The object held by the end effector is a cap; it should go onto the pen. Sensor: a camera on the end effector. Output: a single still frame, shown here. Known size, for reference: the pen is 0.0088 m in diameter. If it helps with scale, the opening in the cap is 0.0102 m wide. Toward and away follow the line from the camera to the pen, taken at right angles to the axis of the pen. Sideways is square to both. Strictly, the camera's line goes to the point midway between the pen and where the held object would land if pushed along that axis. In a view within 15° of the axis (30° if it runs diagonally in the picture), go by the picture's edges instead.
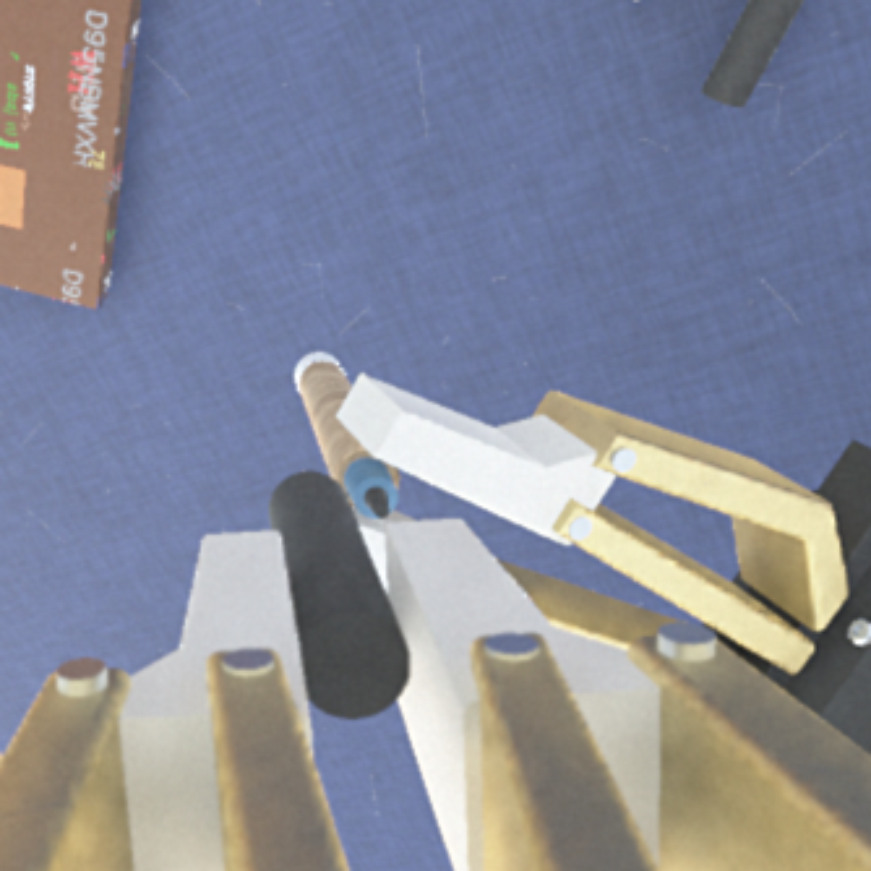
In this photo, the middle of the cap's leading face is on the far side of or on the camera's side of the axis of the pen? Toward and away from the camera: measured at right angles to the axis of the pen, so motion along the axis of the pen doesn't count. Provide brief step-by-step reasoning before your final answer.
Leading end at (308, 509), pen at (382, 511)
Gap along the axis ≈ 10.4 mm
Pushed straight on, it lands at (303, 490)
Its miss has a component of 46.3 px towards the camera
Scale that way ≈ 5.53 px/mm
Offset = 46.3 / 5.53 = 8.4 mm
Final answer: Camera's side
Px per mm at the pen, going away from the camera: 5.5
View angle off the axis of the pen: 20 deg
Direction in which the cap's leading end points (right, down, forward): [0.03, -0.21, 0.98]
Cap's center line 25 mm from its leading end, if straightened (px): (323, 565)
